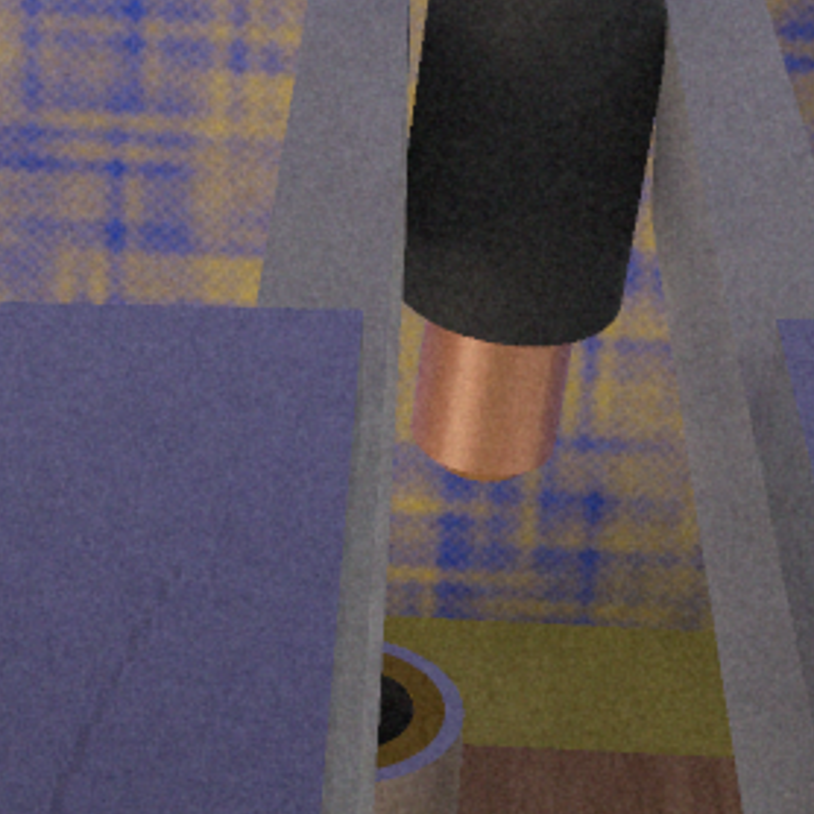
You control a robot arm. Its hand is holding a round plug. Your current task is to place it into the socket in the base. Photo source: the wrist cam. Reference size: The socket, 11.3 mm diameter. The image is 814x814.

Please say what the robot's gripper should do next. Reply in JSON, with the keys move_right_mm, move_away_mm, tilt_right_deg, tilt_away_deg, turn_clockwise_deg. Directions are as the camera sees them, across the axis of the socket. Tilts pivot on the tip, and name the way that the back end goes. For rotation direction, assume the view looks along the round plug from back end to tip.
{"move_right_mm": -9.3, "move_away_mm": 0.1, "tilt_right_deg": -4, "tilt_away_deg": 3, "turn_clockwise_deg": 0}

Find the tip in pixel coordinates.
(479, 452)

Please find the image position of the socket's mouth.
(339, 707)

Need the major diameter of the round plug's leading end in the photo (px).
101 px

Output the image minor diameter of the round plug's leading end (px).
55 px

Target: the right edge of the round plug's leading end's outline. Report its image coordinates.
(530, 458)

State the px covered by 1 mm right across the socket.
13.2

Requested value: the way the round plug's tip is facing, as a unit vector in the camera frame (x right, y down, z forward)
[-0.13, 0.90, 0.43]

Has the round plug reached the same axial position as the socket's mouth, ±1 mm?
No

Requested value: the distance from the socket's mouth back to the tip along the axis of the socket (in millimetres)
22.7 mm

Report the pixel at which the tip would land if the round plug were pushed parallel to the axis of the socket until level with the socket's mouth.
(462, 714)

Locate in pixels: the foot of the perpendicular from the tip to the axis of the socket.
(351, 444)
